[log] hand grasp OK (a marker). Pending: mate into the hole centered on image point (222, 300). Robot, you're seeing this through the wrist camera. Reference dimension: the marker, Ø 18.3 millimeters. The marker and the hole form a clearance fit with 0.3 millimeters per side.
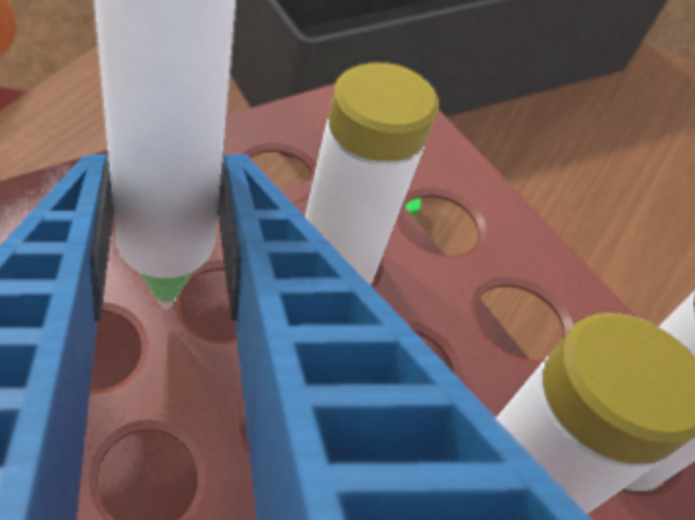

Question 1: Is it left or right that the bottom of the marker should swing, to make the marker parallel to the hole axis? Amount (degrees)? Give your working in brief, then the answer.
Bottom at [166, 306]
50 mm back along its center line: [165, 137]
If it were straight, that would be at [165, 137]
The difference has a component of 0.0 px right
At about 6.33 px/mm, that's 0.0 / 6.33 = 0.0 mm
Its upper end leans asin(0.0 / 50) = 0° that way
Answer: 0°

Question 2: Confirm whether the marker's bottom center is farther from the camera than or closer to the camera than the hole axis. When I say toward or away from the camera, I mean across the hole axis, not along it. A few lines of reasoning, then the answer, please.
Bottom at [166, 306], hole at [222, 300]
Gap along the axis ≈ 4.9 mm
Pushed straight in, it lands at [166, 318]
Its miss has a component of 21.1 px closer to the camera
Scale that way ≈ 3.95 px/mm
Offset = 21.1 / 3.95 = 5.3 mm
Answer: closer

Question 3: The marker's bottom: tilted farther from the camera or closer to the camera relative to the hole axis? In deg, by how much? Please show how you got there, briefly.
Bottom at [166, 306]
50 mm back along its center line: [165, 137]
If it were straight, that would be at [165, 137]
The difference has a component of 0.0 px farther from the camera
At about 4.49 px/mm, that's 0.0 / 4.49 = 0.0 mm
Its upper end leans asin(0.0 / 50) = 0° that way
Answer: 0°
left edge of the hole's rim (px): [179, 298]
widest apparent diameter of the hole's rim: 86 px
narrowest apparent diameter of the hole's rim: 72 px
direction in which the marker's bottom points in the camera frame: [-0.01, 0.65, 0.76]
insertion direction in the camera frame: [-0.01, 0.65, 0.76]
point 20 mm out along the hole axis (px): [228, 246]
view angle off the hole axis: 32°
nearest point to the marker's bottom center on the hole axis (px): [223, 288]
